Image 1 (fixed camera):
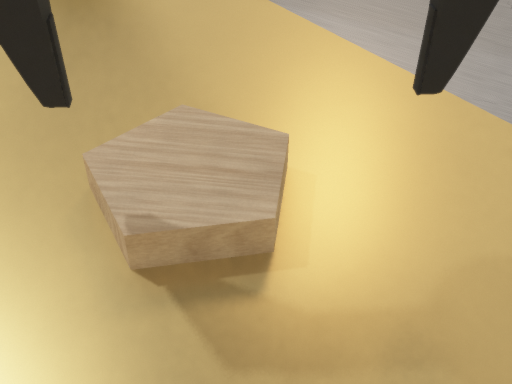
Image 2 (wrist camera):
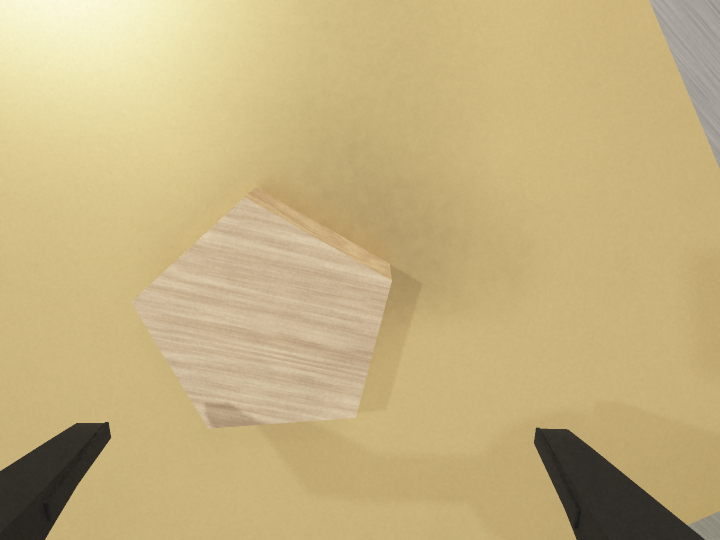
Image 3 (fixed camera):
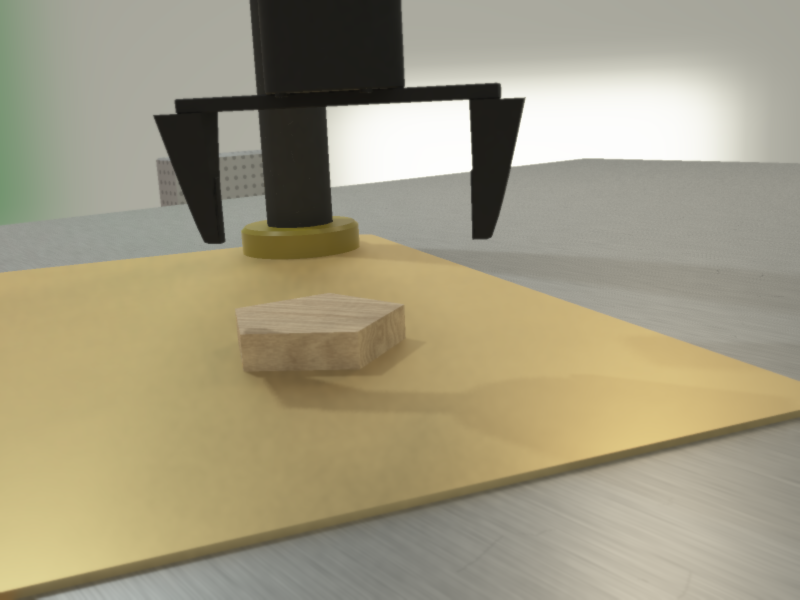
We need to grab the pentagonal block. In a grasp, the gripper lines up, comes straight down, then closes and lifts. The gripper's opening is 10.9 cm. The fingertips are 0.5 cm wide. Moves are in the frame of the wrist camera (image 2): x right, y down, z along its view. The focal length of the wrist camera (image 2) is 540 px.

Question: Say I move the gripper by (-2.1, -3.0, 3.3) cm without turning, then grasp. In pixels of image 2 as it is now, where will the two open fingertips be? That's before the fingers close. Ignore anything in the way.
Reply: (92, 304) and (434, 308)

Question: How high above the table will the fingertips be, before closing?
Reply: 0.9 cm

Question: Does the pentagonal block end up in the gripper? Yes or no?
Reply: Yes

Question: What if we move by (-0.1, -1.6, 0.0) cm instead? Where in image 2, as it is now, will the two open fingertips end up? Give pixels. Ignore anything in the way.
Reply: (106, 368) and (531, 373)

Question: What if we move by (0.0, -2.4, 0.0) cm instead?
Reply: (110, 338) and (534, 343)
